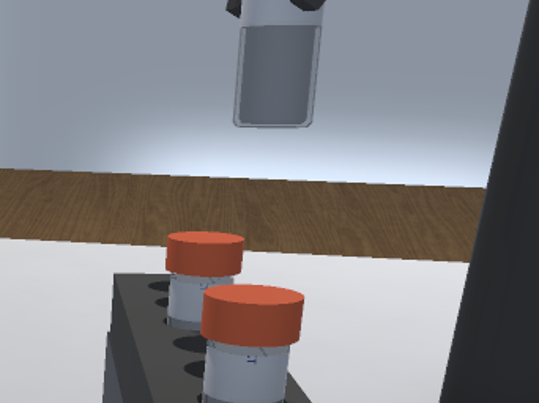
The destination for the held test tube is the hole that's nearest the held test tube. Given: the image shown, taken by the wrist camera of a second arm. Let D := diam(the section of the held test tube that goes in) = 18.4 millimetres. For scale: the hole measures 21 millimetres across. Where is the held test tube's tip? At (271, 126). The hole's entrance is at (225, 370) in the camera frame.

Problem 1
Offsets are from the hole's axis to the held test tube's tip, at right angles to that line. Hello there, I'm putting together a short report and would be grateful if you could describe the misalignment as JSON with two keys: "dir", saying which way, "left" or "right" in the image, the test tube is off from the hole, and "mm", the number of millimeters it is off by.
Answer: {"dir": "right", "mm": 5.2}
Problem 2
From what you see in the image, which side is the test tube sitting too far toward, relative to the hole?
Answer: The right
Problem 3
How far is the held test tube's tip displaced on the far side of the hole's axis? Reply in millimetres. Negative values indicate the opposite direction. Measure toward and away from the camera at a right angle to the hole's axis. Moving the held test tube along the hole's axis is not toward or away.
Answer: +3.0
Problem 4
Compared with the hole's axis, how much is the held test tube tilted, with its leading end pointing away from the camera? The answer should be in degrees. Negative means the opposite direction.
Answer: -2
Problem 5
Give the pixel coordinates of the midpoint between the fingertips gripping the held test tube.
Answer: (269, 10)
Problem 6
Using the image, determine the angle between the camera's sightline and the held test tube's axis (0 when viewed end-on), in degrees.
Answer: 88 degrees
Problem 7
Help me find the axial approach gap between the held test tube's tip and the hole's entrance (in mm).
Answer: 59.8 mm
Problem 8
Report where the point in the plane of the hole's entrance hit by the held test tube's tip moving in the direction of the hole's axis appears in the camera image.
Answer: (246, 369)
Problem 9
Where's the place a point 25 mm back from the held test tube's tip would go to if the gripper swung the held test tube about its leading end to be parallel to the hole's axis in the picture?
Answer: (283, 13)
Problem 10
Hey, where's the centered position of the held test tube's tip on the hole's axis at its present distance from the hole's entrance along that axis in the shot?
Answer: (249, 127)
